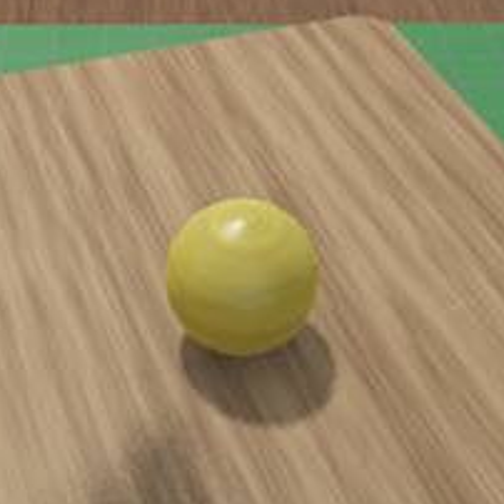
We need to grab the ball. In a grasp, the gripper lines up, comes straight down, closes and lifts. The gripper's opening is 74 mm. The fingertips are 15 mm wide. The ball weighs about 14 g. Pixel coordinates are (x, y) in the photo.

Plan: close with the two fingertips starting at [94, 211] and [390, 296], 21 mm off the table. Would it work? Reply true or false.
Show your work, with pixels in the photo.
Way in: clear.
The fingers overlap it by 15 mm from their tips.
Width at the pads: 34 mm
Once gripped, the pads press on it about 10° from head-on.
Weight: about 14 g
Center of mass: [241, 278], 4 mm horizontally from the middle of where it's gripped
The pads can hold that.
Answer: true
